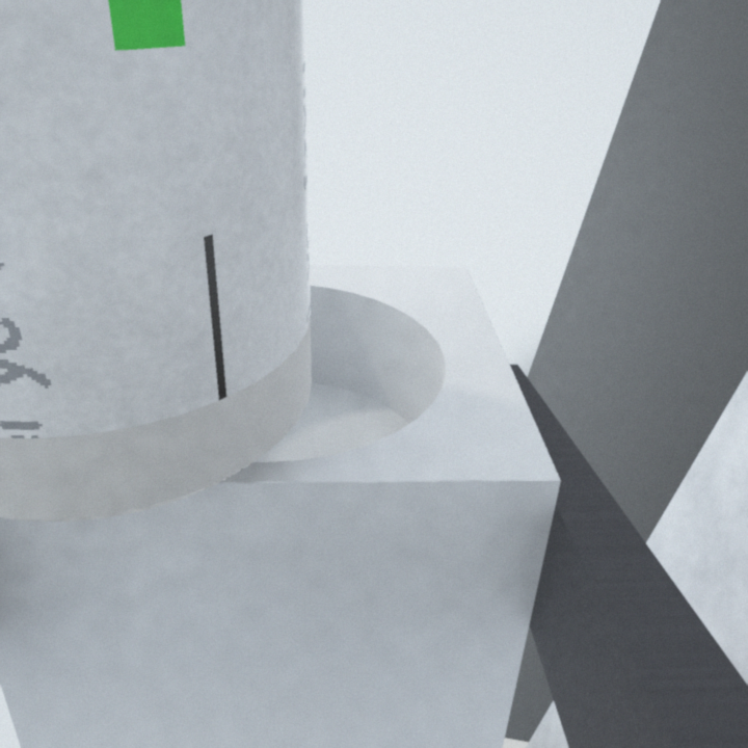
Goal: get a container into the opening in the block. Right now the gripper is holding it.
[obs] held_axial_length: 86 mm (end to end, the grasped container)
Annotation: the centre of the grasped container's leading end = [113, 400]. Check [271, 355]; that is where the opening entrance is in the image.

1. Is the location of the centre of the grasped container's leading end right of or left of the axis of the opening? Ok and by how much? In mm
left, 20 mm

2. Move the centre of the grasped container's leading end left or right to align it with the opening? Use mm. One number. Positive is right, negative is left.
20

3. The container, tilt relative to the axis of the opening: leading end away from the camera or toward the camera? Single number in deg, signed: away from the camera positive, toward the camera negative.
-1

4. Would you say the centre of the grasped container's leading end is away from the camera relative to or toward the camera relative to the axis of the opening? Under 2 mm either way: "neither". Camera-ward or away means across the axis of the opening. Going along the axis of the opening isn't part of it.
toward

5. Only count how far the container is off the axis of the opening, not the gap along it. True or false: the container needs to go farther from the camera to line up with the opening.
True

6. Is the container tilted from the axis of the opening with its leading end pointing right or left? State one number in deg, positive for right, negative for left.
1

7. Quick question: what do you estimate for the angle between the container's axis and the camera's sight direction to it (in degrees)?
59°

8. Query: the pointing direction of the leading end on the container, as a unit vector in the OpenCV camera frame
[-0.02, 0.86, 0.50]

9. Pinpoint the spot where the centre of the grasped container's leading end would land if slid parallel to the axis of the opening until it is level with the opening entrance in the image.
[116, 415]

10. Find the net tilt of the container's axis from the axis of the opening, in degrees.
1°
